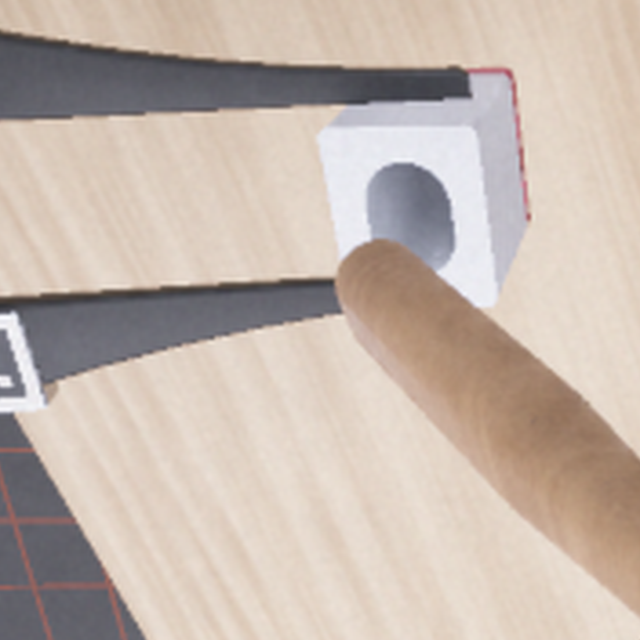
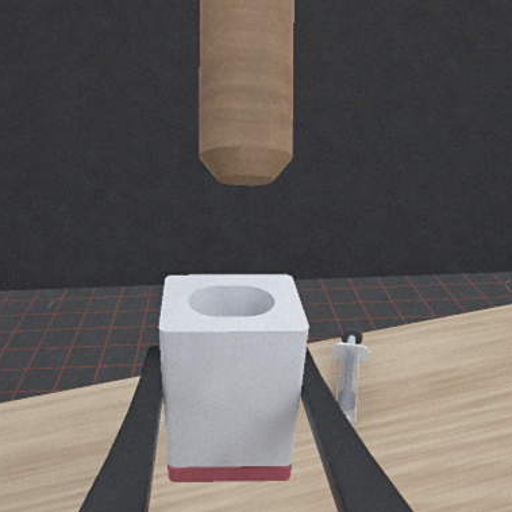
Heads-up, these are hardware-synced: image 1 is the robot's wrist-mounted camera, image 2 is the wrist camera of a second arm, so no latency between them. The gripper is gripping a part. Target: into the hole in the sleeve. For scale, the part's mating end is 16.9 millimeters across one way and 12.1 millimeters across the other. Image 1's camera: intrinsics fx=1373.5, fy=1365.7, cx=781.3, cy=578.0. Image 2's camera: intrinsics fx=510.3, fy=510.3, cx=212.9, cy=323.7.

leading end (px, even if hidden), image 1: (376, 289)
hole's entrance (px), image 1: (410, 220)
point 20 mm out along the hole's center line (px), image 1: (382, 263)
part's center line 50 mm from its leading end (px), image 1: (514, 421)
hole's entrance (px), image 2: (231, 300)
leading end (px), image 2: (245, 180)
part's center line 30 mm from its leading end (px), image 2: (246, 11)
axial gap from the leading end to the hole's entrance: 24.9 mm
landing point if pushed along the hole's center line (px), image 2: (241, 300)
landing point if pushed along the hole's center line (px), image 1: (412, 233)
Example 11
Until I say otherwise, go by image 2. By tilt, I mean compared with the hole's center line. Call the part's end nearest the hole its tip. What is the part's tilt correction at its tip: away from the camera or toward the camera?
The tip needs 30° away from the camera.
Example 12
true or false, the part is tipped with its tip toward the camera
true
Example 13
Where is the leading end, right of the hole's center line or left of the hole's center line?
right
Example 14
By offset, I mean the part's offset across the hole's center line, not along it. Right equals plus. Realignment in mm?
-2.0 mm
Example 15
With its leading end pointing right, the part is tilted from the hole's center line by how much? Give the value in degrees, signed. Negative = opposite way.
2
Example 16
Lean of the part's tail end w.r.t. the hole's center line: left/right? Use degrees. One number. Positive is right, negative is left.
-2
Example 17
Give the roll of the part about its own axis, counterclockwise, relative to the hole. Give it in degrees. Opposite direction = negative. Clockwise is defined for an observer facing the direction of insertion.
9
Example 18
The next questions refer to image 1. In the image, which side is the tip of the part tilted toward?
Left
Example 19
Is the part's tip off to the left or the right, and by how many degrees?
The left, 30°
